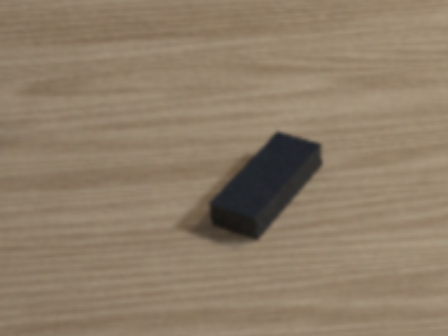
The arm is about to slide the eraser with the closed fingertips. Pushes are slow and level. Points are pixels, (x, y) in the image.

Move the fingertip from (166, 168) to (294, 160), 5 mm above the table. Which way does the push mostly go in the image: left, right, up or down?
right

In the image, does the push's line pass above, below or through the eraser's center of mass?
Above it

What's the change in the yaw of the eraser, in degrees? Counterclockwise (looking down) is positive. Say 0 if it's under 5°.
-35
